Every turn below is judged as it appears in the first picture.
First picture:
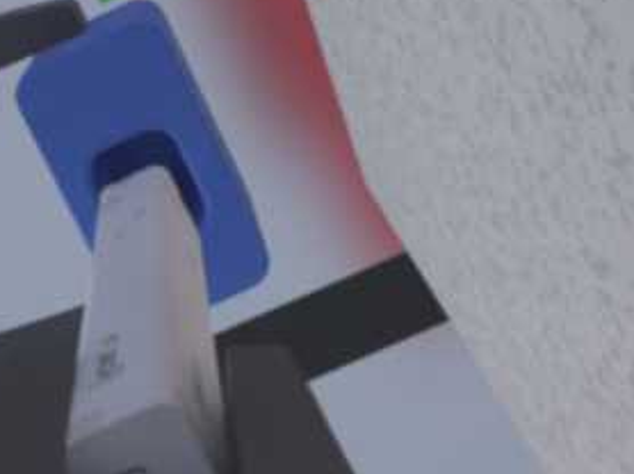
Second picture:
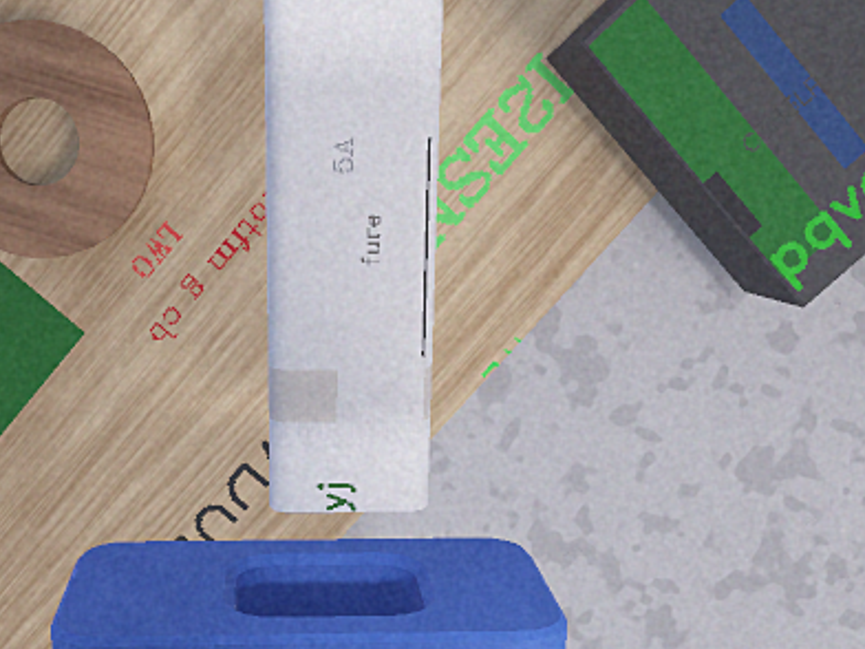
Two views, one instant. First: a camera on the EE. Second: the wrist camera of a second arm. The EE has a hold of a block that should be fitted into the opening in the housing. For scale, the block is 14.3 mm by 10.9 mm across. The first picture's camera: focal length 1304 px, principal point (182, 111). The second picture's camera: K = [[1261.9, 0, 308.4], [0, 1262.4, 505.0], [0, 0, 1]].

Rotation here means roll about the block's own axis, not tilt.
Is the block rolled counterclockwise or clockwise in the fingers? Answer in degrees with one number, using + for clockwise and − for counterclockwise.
-25

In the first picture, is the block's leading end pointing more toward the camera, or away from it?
away
